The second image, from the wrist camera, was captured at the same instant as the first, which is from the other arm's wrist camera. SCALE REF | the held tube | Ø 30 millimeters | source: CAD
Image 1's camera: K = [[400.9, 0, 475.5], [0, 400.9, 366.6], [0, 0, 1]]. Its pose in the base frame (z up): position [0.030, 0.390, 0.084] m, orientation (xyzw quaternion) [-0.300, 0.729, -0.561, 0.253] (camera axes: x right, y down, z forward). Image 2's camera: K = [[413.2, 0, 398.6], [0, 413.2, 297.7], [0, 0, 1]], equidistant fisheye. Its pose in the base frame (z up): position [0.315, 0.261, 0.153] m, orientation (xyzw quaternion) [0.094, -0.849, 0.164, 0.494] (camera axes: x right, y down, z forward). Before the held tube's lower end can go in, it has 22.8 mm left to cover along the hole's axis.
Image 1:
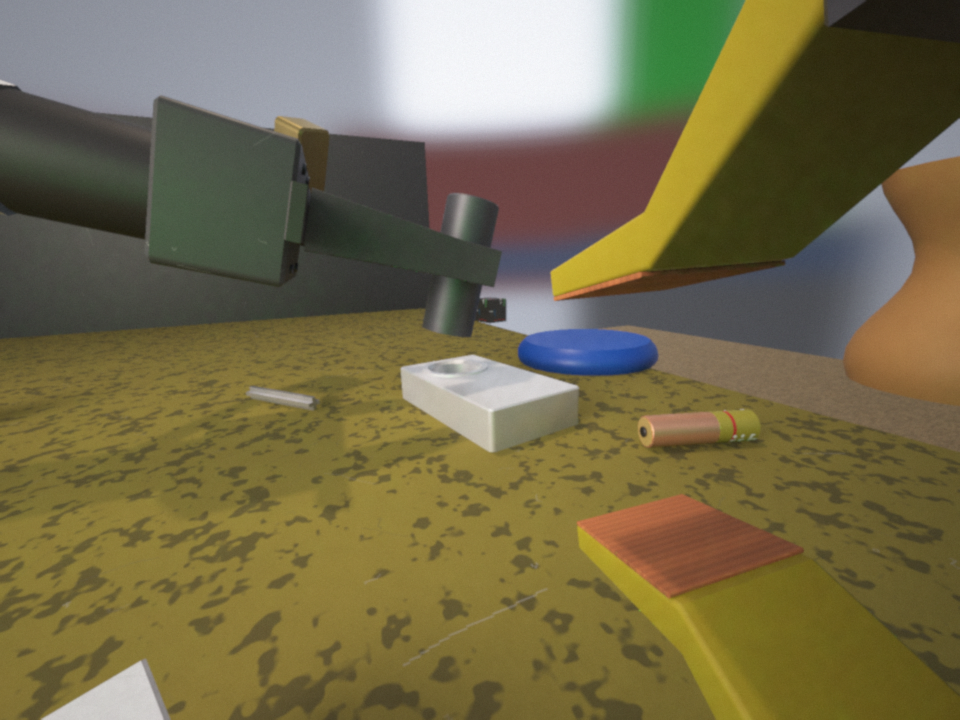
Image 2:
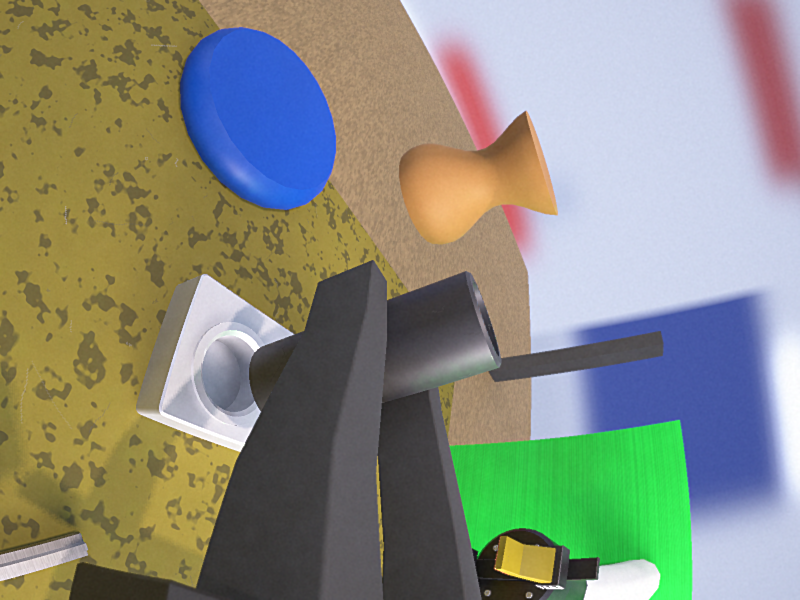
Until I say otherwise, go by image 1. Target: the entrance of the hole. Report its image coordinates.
(455, 366)

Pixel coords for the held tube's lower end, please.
(446, 331)

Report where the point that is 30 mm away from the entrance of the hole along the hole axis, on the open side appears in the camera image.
(452, 318)

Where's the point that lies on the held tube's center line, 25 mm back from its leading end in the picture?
(455, 290)

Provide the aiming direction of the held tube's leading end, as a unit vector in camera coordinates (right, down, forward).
[-0.21, 0.96, 0.19]

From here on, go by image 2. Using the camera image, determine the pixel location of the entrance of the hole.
(236, 373)

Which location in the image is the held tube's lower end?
(277, 386)

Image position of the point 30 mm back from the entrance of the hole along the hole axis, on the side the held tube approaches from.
(290, 367)

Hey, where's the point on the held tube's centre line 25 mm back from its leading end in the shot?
(337, 367)

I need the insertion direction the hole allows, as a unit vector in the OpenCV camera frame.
[-0.87, 0.19, 0.46]

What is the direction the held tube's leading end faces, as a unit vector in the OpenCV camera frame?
[-0.91, 0.33, 0.26]

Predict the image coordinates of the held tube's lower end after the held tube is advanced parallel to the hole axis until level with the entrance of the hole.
(237, 389)

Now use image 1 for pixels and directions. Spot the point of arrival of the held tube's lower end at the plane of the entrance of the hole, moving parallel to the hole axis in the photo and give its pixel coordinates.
(448, 368)

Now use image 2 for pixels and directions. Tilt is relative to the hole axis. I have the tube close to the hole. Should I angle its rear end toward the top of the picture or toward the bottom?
Bottom

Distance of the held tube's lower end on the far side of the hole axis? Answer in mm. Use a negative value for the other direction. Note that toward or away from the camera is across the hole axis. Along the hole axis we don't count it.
-0.4

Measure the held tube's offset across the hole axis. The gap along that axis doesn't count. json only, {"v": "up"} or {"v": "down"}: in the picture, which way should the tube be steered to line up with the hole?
{"v": "up"}

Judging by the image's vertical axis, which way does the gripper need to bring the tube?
Up

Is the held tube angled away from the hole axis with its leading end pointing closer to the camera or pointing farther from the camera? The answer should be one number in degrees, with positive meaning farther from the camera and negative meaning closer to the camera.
-11

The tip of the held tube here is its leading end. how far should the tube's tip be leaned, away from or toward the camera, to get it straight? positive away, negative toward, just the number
+11°

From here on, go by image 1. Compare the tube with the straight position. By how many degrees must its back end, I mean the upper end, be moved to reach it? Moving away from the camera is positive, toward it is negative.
-2°

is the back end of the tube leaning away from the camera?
yes
